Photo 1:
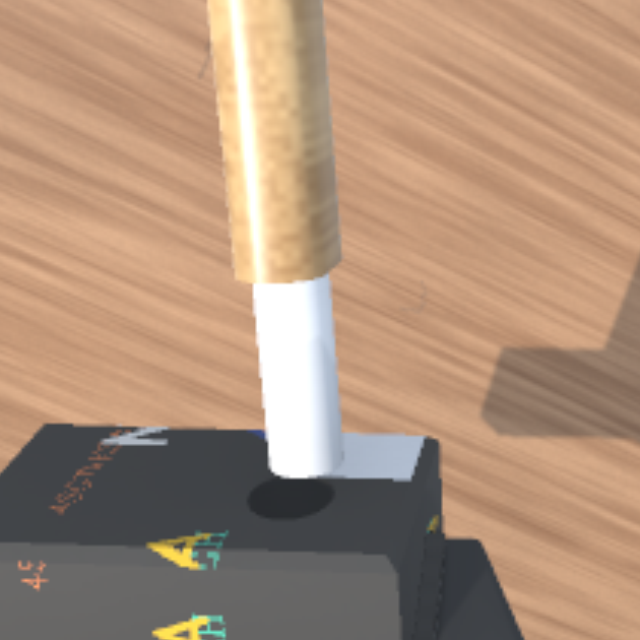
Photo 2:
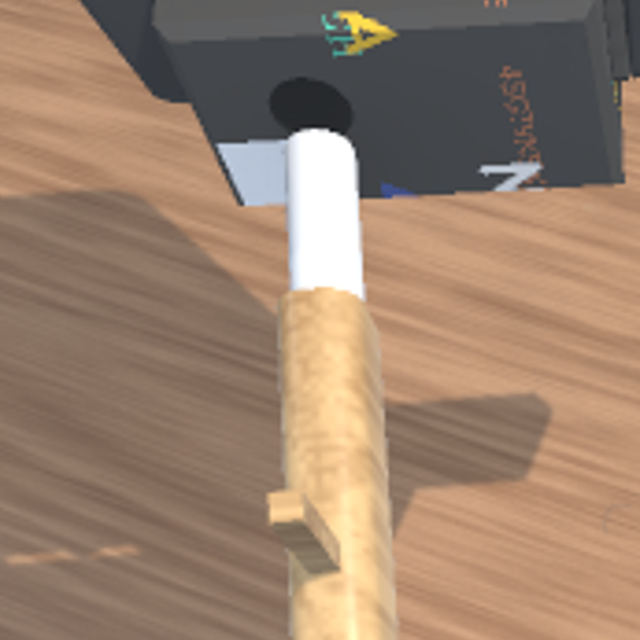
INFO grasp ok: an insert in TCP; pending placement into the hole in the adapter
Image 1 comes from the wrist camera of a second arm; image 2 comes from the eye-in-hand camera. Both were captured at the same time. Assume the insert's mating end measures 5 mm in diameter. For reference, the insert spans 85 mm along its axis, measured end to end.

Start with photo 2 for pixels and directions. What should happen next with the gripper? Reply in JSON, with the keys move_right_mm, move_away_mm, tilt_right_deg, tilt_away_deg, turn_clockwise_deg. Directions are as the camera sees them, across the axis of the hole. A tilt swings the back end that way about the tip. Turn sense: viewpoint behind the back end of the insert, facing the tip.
{"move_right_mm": -0.7, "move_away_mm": -3.1, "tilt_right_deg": -5, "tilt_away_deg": -8, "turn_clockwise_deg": 0}
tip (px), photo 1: (307, 464)
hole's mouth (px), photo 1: (291, 496)
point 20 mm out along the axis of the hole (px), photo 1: (263, 213)
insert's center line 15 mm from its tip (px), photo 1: (288, 251)
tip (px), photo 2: (319, 150)
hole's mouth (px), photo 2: (311, 110)
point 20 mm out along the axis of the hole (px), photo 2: (297, 336)
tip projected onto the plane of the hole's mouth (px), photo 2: (320, 145)
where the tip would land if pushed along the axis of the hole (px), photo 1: (308, 471)
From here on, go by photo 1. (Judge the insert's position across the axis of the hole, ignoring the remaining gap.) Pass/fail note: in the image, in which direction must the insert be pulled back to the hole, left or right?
Left
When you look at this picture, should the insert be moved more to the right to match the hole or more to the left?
left
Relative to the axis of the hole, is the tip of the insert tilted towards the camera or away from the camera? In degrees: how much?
9.2 degrees towards
